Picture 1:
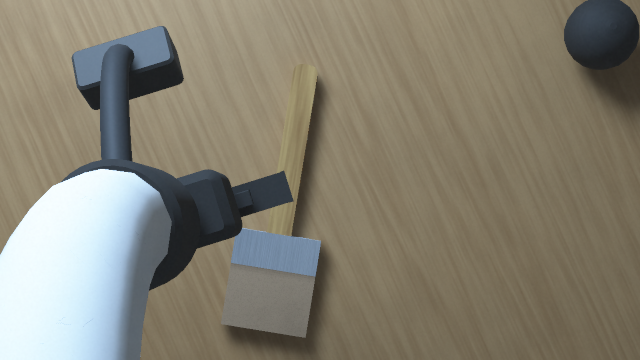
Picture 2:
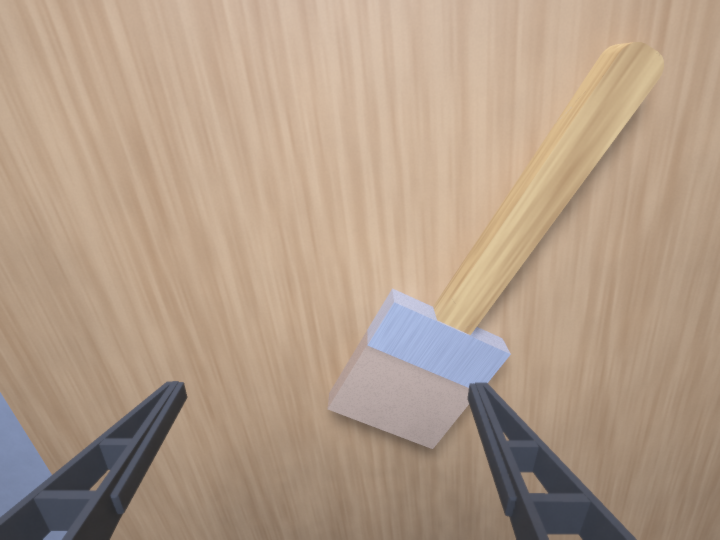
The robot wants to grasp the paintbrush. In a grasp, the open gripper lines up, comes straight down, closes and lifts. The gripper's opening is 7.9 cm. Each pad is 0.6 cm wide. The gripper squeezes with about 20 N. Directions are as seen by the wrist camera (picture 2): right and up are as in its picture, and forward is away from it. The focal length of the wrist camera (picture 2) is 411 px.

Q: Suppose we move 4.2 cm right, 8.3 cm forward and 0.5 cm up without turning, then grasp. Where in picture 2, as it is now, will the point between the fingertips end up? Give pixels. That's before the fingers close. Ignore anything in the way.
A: (428, 329)

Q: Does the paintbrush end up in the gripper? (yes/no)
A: yes

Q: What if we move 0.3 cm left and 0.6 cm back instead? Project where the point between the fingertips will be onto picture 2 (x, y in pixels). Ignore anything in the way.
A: (312, 396)

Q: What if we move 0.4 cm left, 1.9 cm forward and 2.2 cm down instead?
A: (320, 441)

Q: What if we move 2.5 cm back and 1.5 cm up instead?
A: (317, 353)
